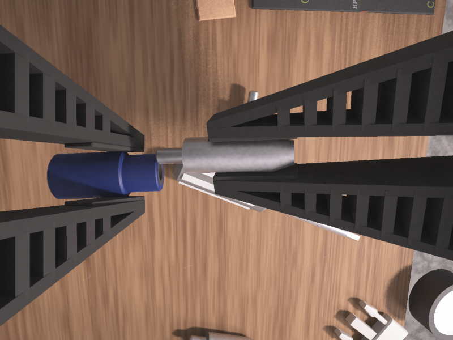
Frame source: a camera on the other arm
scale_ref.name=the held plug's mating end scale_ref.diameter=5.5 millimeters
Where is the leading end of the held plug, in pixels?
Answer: (157, 156)

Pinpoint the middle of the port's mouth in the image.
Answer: (160, 172)

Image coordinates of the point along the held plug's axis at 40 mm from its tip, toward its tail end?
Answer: (272, 152)

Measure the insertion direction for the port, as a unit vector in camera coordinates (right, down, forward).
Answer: [-1.00, 0.04, 0.00]

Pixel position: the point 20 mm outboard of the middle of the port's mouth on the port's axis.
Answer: (214, 169)

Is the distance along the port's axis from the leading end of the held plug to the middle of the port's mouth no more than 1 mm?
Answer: yes

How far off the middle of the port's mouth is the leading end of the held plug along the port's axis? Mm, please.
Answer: 0.5 mm

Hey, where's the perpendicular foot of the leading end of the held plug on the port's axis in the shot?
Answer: (161, 172)

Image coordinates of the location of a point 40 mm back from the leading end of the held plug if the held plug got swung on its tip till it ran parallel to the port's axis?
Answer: (271, 151)

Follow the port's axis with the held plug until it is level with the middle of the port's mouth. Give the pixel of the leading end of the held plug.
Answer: (156, 156)

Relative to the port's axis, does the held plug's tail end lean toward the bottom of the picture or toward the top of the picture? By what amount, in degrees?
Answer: down, 1°

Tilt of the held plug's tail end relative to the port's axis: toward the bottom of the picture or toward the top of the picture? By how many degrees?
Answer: down, 1°

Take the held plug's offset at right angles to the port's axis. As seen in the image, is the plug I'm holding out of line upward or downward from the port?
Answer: upward

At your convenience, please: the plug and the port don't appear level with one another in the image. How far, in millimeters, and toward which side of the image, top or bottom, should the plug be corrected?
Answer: Toward the bottom, 5.8 mm

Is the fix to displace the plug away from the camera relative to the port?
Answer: Yes

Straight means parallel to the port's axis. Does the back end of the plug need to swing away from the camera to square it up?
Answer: Yes

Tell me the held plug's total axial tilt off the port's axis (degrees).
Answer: 11°
